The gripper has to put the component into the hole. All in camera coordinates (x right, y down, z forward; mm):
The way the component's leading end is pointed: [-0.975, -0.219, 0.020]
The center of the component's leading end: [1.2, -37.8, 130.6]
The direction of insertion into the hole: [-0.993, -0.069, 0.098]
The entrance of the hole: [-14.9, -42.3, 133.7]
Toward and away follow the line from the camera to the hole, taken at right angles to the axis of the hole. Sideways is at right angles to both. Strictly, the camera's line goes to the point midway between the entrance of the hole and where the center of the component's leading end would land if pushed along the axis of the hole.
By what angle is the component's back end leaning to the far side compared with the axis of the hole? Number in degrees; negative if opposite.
2

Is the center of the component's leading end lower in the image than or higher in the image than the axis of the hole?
lower

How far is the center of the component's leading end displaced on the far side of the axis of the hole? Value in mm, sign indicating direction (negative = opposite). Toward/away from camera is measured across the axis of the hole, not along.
-2

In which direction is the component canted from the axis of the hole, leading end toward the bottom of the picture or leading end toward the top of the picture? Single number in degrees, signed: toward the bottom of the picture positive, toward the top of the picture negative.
-10
